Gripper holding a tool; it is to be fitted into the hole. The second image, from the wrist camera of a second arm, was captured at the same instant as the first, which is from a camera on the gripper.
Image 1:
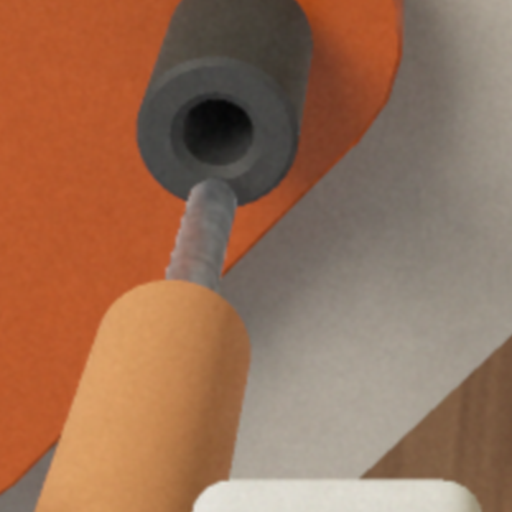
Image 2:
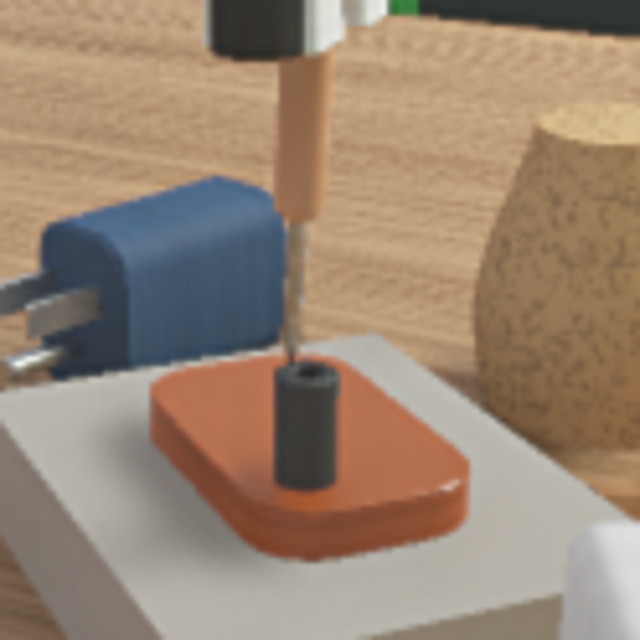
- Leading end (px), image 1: (219, 178)
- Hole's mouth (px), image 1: (216, 136)
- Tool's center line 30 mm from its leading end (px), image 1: (155, 417)
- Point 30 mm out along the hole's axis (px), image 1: (153, 390)
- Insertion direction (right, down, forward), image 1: [0.00, -0.35, 0.94]
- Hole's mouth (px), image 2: (306, 371)
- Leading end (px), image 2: (290, 367)
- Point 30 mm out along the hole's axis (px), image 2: (310, 159)
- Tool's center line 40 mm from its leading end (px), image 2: (305, 84)
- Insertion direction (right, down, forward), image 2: [0.00, 0.95, 0.30]
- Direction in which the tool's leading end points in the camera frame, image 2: [-0.04, 0.95, 0.32]
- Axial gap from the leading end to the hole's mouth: 0.2 mm
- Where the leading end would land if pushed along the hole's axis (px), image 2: (290, 368)
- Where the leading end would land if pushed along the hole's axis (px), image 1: (219, 177)

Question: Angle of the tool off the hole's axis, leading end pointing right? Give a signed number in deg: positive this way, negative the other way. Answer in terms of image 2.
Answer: -2

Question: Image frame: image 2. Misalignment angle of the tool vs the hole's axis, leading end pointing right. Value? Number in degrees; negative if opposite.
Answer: -2

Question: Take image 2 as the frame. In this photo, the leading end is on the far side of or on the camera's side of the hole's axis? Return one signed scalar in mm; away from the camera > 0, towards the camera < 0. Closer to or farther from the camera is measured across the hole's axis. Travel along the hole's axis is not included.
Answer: 0.8

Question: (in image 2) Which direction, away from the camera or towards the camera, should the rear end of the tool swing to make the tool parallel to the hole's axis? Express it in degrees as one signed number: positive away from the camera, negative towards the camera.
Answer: 1

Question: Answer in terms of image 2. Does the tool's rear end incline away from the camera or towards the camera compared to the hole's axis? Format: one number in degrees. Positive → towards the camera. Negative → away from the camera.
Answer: 1

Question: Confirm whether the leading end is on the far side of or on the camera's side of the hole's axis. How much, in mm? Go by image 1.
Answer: Far side, 2.3 mm

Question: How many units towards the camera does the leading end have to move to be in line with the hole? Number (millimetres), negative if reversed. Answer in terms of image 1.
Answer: 2.3

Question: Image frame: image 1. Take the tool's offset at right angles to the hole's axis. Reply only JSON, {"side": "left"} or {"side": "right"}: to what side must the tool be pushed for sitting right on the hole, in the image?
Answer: {"side": "left"}

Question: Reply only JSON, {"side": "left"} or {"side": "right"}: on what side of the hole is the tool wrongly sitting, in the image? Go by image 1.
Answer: {"side": "right"}
